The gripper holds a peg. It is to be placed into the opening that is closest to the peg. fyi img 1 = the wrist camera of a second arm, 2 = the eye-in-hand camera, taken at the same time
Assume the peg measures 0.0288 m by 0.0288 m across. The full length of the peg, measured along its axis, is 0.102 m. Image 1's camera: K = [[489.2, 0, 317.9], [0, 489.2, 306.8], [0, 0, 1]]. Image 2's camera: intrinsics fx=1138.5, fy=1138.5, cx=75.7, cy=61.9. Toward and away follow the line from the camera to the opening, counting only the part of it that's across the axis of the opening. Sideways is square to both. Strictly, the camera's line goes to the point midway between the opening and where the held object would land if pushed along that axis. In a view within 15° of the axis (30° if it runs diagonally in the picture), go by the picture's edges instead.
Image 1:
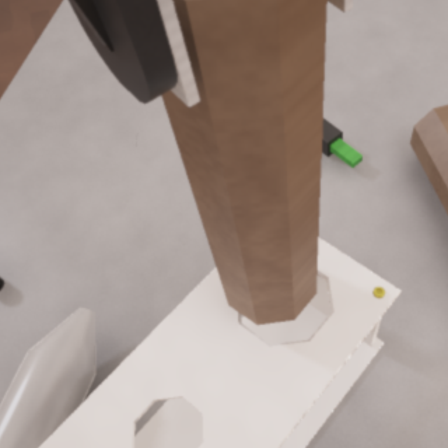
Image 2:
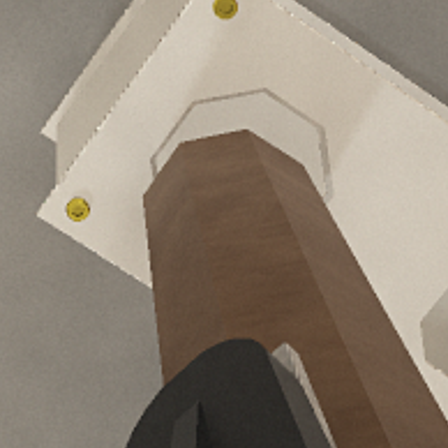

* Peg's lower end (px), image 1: (270, 283)
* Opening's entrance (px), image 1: (284, 299)
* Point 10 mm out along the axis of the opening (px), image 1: (282, 286)
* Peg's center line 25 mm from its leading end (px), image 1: (264, 240)
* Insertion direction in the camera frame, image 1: [0.00, 0.42, 0.91]
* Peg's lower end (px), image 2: (228, 211)
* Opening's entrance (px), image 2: (242, 177)
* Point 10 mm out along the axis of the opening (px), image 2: (251, 197)
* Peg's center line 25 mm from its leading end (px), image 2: (246, 267)
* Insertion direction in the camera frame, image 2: [-0.01, -0.24, 0.97]
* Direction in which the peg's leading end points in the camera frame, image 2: [0.02, -0.22, 0.97]
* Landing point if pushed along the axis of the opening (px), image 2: (224, 200)
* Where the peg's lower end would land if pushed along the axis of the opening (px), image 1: (272, 290)
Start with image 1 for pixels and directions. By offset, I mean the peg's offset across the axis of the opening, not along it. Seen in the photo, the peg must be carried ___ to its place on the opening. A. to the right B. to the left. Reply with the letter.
A
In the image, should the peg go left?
No
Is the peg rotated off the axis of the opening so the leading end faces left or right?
Left
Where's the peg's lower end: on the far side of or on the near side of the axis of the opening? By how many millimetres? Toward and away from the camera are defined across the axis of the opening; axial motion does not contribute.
4.1 mm to the far side
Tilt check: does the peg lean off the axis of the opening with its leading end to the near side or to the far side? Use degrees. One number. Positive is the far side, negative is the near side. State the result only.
-1
